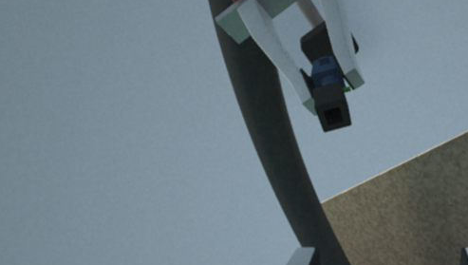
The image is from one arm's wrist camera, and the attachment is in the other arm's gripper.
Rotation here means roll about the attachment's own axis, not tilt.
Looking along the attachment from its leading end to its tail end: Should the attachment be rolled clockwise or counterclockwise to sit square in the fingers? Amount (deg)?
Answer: 18° counterclockwise
